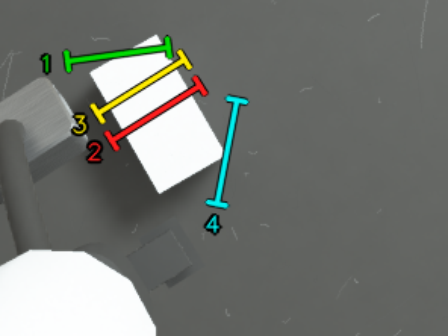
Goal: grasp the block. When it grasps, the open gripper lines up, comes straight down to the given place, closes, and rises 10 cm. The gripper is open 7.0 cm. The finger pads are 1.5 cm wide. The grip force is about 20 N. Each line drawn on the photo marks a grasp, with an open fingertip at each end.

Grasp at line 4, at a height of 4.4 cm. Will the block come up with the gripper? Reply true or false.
false
